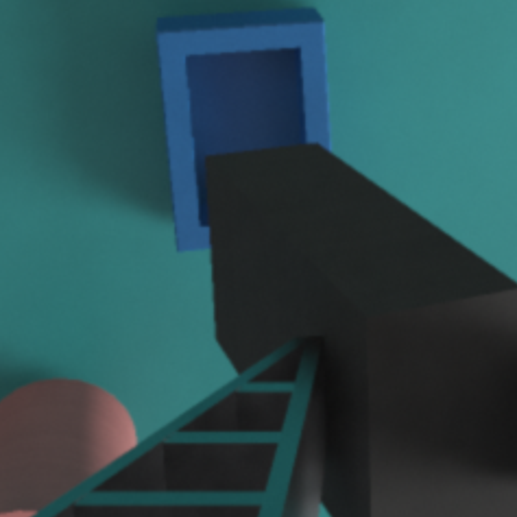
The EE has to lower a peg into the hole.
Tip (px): [266, 240]
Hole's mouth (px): [249, 138]
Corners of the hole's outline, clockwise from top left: [184, 55], [300, 47], [311, 216], [199, 227]
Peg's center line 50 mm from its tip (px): [369, 351]
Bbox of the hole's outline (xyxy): [184, 47, 311, 227]
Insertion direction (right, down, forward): [-0.20, -0.25, 0.95]
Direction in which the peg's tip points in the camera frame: [-0.41, -0.22, 0.88]
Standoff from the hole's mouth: 45 mm
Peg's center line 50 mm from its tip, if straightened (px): [292, 369]
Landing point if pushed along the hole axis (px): [250, 167]

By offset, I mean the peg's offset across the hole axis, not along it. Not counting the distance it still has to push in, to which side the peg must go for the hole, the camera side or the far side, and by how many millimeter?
To the camera side, 6 mm.

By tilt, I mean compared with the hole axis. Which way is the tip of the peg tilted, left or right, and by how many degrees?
Left, 13 degrees

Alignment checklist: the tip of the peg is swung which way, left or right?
left

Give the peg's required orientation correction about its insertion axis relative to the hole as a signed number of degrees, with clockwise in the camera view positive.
-2°

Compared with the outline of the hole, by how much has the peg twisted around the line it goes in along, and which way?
Clockwise, 2°.
